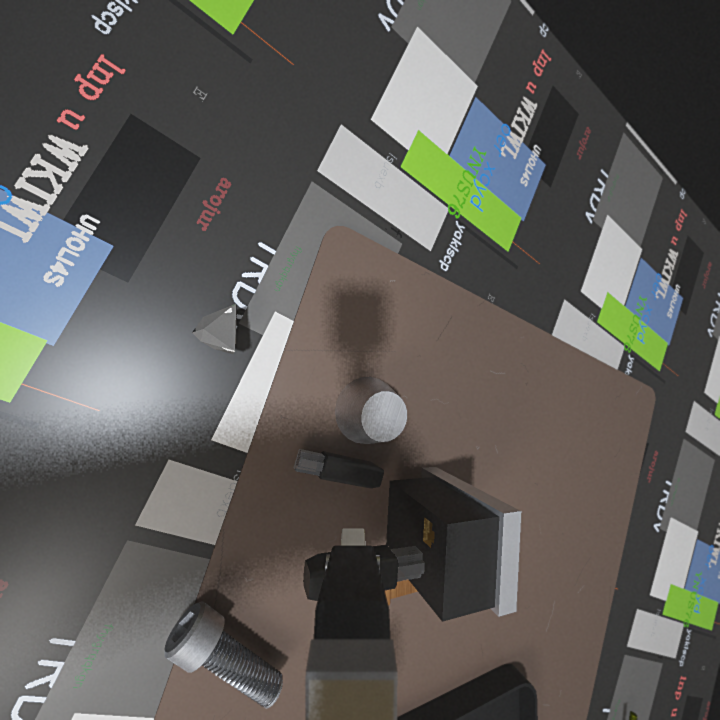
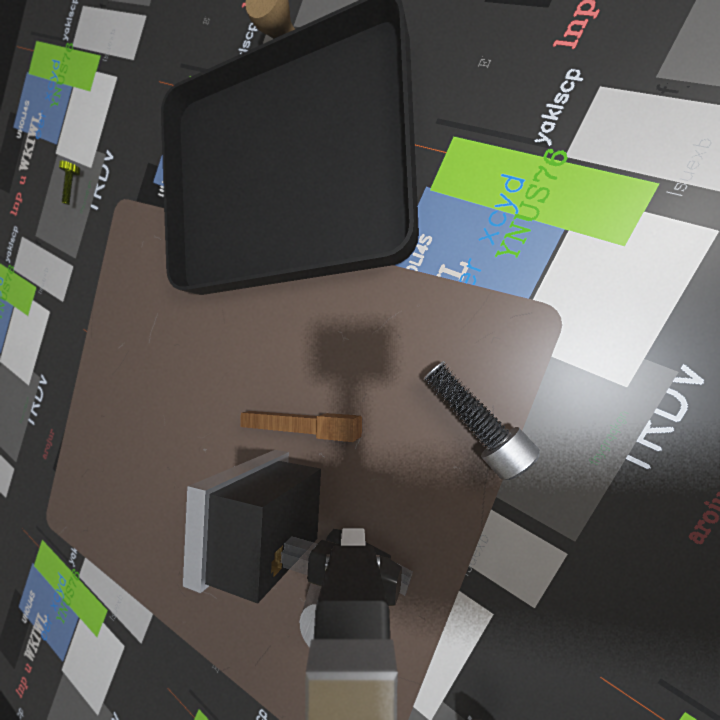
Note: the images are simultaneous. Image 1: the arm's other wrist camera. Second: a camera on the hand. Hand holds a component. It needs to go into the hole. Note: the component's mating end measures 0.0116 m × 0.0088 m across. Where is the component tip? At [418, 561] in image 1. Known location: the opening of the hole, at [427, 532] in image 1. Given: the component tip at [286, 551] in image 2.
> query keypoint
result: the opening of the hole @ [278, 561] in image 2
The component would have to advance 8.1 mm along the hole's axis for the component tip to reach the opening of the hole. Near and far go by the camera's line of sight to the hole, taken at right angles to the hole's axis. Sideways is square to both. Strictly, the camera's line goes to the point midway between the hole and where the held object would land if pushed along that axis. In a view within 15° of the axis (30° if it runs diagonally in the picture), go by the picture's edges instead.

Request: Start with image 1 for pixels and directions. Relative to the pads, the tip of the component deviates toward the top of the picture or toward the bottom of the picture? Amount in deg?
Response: 3.8 deg down
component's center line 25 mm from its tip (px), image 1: [371, 568]
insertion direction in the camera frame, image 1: [0.93, 0.06, 0.36]
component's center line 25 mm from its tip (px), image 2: [334, 565]
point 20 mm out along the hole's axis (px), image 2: [313, 571]
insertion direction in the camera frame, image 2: [-0.94, -0.06, 0.34]
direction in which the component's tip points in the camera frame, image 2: [-0.94, -0.08, 0.33]
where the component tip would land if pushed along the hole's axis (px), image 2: [272, 547]
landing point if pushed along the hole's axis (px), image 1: [432, 558]
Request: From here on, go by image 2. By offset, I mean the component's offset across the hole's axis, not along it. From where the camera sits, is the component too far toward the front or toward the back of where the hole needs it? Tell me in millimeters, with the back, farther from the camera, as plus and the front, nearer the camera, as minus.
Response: -10.5 mm
